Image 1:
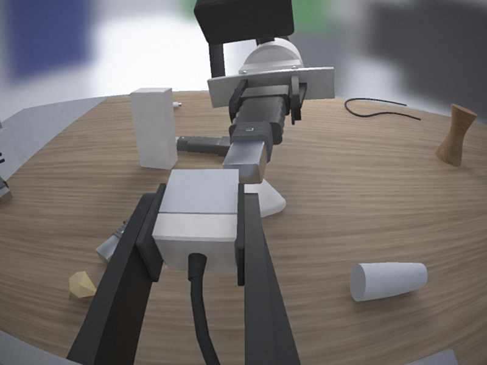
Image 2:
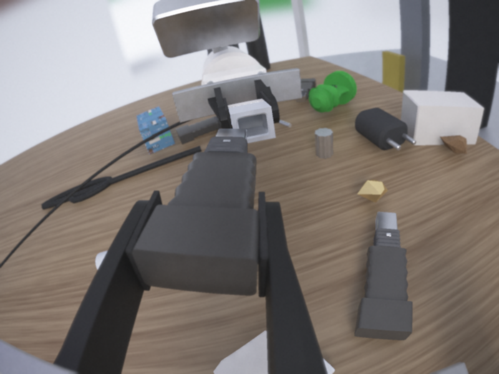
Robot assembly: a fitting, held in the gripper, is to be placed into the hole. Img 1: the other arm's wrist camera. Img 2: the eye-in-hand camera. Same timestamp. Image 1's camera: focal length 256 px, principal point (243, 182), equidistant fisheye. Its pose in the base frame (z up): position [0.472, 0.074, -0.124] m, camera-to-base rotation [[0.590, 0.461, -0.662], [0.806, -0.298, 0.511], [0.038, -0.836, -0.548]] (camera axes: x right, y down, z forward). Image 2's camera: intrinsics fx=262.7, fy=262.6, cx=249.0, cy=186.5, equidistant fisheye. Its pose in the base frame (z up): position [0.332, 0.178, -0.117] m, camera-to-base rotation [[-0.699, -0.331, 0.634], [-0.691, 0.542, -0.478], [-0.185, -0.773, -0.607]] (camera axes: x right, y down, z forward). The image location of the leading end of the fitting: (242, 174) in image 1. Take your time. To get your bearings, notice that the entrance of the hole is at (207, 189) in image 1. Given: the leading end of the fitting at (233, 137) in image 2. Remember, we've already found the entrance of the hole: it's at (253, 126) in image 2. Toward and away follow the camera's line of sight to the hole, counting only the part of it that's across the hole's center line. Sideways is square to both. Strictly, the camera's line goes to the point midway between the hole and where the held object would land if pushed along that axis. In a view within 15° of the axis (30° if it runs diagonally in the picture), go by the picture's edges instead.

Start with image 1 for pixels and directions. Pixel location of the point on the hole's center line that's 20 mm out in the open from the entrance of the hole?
(213, 151)
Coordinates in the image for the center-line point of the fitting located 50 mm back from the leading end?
(262, 112)
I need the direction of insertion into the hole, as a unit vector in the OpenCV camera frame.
[0.00, 0.66, -0.75]
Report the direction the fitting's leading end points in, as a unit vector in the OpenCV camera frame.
[-0.19, 0.62, -0.76]
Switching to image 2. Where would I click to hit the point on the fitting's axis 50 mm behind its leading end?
(213, 205)
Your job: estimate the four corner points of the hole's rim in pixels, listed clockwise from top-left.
(237, 119), (266, 113), (269, 133), (241, 138)
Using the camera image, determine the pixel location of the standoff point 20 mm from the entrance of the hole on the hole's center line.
(261, 139)
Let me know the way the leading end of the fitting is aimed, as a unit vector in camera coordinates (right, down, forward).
[0.05, -0.53, 0.85]
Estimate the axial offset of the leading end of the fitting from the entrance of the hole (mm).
7.9 mm
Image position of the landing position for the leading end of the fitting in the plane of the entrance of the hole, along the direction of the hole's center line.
(231, 132)
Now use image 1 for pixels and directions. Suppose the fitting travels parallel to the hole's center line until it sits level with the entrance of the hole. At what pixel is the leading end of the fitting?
(242, 191)
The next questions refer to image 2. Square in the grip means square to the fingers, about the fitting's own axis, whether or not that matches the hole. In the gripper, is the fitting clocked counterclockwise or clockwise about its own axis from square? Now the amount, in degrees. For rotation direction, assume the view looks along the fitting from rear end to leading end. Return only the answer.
0°
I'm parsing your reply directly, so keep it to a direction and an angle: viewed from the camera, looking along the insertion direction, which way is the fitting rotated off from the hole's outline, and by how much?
clockwise 10°
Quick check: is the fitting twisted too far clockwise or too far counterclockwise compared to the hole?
clockwise
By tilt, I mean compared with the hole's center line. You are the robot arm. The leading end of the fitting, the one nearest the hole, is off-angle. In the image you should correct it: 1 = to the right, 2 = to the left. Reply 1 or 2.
2
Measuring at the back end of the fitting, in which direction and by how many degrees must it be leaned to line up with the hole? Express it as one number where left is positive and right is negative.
-11°
